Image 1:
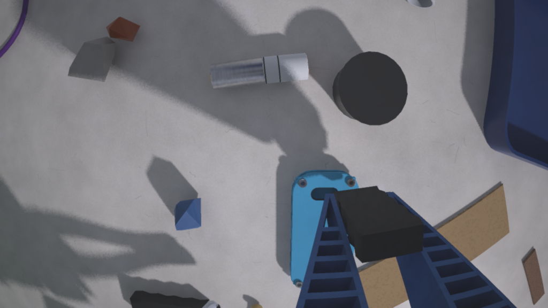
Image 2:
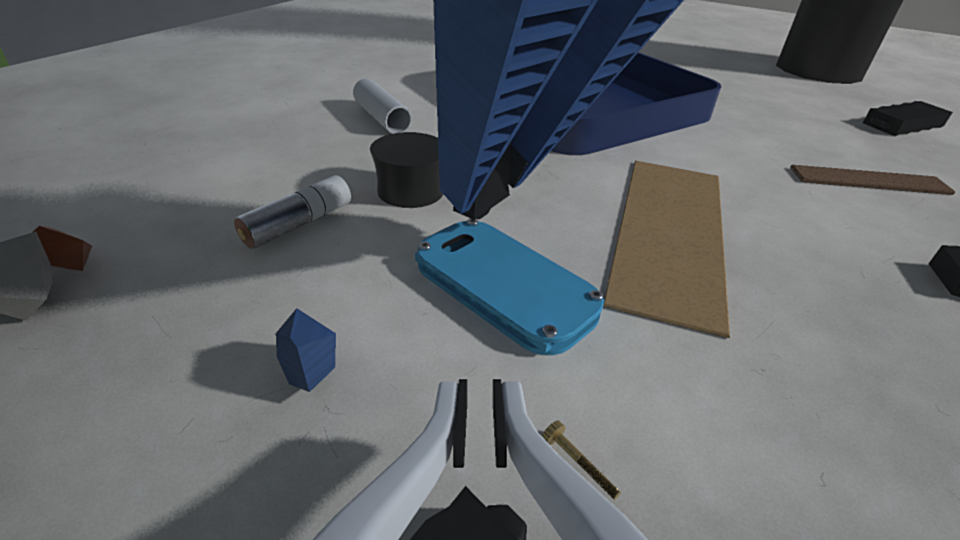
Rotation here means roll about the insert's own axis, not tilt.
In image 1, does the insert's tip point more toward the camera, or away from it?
Away
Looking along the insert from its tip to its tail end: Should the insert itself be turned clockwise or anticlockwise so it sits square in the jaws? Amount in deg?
Anticlockwise, 7 degrees
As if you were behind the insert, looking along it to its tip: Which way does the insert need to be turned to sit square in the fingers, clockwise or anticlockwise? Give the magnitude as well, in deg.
Clockwise, 7 degrees
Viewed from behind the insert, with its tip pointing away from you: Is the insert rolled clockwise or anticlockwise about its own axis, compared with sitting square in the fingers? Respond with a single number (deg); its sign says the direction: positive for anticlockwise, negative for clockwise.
7
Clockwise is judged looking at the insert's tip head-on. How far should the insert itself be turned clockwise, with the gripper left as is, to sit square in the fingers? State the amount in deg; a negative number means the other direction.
-7
